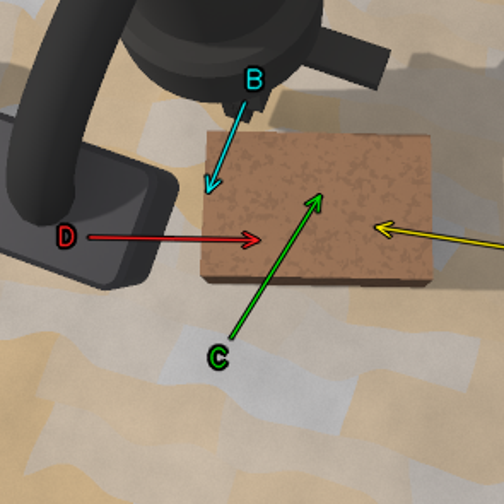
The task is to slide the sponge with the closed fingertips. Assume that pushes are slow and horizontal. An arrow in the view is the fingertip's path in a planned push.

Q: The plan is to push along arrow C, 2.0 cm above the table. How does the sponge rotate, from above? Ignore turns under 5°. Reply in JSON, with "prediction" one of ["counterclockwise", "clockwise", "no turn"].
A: {"prediction": "clockwise"}
